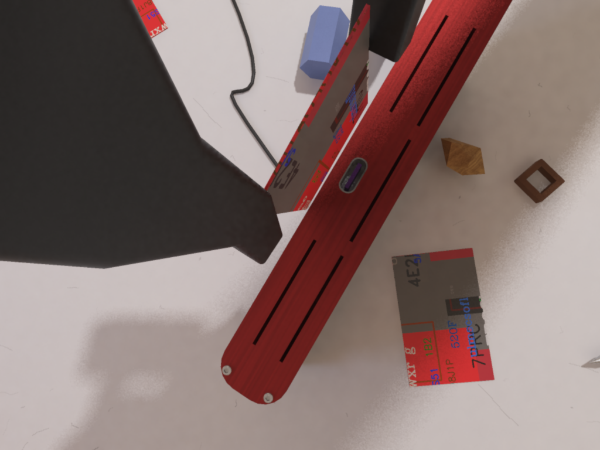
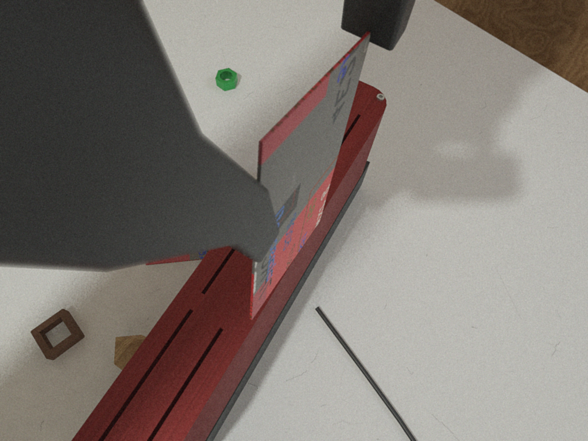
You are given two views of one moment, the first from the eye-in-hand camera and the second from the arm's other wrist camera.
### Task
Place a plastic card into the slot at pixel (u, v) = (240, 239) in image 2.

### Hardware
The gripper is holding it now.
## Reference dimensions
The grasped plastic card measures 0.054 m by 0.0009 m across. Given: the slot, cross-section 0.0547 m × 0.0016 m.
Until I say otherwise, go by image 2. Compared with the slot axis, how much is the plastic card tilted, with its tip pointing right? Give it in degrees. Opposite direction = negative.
-5
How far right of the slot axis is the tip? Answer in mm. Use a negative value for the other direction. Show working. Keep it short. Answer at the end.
Tip at (288, 265), slot at (240, 239)
Gap along the axis ≈ 6.8 mm
Pushed straight in, it lands at (287, 271)
Its miss has a component of 44.4 px right
Scale that way ≈ 2.37 px/mm
Offset = 44.4 / 2.37 = 18.7 mm
Answer: 18.7
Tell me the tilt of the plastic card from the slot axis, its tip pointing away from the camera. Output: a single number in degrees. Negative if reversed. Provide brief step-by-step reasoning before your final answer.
Tip at (288, 265)
50 mm back along its center line: (304, 182)
If it were straight, that would be at (292, 207)
The difference has a component of 26.2 px away from the camera
At about 2.99 px/mm, that's 26.2 / 2.99 = 8.8 mm
Its tail end leans asin(8.8 / 50) = 10° that way, so its tip points towards the camera
Answer: -10
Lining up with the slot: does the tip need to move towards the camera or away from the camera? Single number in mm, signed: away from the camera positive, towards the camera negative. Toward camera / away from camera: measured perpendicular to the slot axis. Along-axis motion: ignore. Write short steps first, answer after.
Image 2: tip at (288, 265), slot at (240, 239)
Image 1: tip at (335, 157), slot at (380, 190)
Let g be the gap along the axis, d the offset away from image 2's camera, and s the offset to the right in image 2
s ≈ 18.8 mm
In image 2 it looks -14.3 mm out along the axis: 0.4 g + 0.91 d - 0.13 s = -14.3
In image 1 it looks 4.1 mm out along the axis: 0.24 g - 0.8 d - 0.55 s = 4.1
Solving: g = 6.8 mm, d = -16.0 mm
Answer: 16.0
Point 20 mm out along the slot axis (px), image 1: (386, 179)
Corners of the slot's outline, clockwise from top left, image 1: (407, 140), (410, 141), (353, 241), (349, 239)
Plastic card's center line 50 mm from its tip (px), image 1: (323, 139)
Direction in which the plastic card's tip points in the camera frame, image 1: [0.17, -0.06, 0.98]
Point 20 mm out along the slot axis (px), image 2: (235, 219)
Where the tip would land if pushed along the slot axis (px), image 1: (335, 161)
